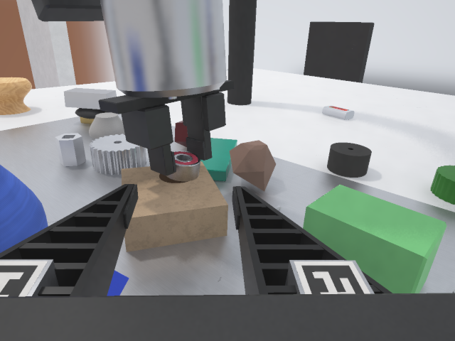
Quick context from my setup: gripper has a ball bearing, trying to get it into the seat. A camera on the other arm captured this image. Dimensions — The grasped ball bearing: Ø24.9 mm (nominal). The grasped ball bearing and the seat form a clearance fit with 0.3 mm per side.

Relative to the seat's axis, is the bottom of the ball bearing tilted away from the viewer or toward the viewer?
away

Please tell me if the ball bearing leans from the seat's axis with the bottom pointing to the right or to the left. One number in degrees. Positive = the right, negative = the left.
-7

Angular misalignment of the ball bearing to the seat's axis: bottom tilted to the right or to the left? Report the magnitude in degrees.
left, 7 deg

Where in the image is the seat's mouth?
[177, 175]

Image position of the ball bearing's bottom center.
[181, 172]

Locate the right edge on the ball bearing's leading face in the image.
[198, 173]

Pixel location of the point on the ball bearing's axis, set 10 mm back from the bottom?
[182, 160]

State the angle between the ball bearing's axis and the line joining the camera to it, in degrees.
62 deg

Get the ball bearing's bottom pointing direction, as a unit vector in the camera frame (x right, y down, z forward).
[-0.16, 0.88, 0.44]

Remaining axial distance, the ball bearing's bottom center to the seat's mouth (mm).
1.8 mm

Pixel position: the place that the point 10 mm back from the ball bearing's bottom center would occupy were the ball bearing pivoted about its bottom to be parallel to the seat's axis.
[181, 159]
